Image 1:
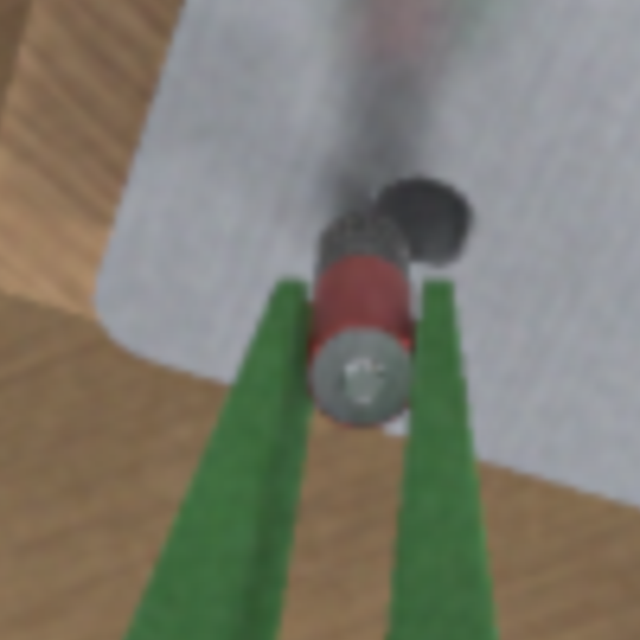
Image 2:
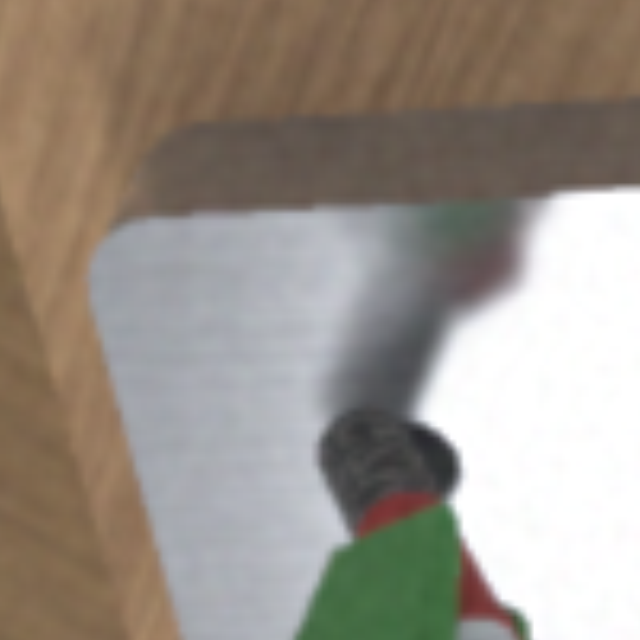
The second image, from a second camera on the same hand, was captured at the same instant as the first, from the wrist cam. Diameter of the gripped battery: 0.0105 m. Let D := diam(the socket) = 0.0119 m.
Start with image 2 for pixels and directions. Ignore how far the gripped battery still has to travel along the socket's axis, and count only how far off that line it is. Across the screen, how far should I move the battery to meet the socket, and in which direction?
5.5 mm to the right

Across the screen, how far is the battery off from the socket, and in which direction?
5.5 mm to the left

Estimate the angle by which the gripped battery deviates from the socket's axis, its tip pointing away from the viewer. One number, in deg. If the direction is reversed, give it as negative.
10

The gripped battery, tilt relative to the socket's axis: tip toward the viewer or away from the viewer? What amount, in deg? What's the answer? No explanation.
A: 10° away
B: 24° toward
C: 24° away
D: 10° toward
A

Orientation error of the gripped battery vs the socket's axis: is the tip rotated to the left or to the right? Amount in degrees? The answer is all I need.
19° left

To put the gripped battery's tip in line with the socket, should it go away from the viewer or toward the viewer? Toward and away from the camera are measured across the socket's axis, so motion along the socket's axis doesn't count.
away

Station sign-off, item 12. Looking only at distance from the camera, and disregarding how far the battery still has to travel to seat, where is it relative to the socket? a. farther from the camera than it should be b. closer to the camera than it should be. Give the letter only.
b

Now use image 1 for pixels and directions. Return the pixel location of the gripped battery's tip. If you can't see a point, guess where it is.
(362, 255)

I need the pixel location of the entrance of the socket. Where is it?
(419, 224)

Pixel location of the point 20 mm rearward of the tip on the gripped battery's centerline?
(362, 304)

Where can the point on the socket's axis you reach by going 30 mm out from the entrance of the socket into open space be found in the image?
(403, 391)

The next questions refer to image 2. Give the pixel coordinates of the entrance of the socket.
(407, 468)

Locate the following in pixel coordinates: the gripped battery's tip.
(361, 448)

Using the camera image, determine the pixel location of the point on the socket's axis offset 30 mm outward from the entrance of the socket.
(373, 631)

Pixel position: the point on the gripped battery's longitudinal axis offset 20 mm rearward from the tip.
(406, 536)

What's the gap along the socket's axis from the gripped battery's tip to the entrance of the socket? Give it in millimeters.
3.8 mm

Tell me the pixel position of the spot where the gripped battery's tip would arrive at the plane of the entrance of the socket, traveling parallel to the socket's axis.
(366, 430)

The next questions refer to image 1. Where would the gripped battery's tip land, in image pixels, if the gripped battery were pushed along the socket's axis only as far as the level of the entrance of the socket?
(365, 236)
